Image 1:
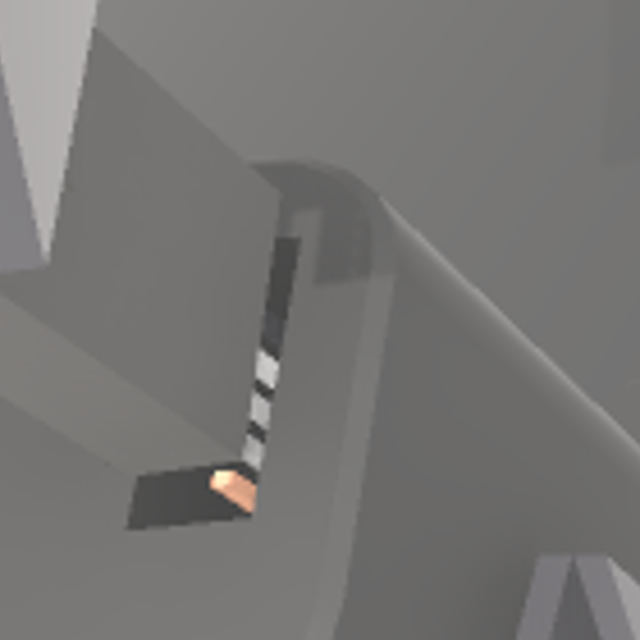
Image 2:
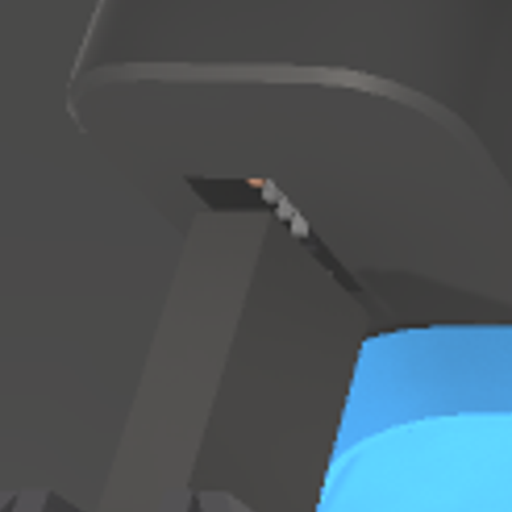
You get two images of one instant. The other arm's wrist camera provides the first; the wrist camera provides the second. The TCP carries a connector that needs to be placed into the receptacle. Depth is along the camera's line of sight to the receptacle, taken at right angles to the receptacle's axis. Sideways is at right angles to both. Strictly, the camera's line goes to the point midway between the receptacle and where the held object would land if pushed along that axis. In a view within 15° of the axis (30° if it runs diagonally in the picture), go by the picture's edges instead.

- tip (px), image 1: (212, 333)
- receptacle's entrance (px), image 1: (216, 378)
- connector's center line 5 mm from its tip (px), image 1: (136, 276)
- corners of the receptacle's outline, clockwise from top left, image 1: (184, 248), (301, 236), (250, 518), (125, 531)
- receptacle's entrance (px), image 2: (277, 237)
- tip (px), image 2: (288, 262)
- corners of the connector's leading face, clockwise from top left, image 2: (197, 207), (273, 207), (371, 312), (302, 312)
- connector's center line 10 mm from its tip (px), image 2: (244, 409)
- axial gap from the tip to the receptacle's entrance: 0.8 mm
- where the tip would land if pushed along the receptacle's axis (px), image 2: (291, 252)
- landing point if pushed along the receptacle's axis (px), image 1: (223, 341)
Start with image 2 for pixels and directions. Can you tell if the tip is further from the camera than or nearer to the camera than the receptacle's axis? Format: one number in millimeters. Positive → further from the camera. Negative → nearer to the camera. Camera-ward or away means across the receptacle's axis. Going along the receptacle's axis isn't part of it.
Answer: +1.5
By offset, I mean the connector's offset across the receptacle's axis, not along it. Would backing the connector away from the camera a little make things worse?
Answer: Yes
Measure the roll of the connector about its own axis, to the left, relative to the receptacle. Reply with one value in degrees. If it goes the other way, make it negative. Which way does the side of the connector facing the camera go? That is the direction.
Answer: +2
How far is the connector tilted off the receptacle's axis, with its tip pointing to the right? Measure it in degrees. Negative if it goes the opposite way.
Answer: 0
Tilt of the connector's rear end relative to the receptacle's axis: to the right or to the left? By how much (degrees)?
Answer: 0°
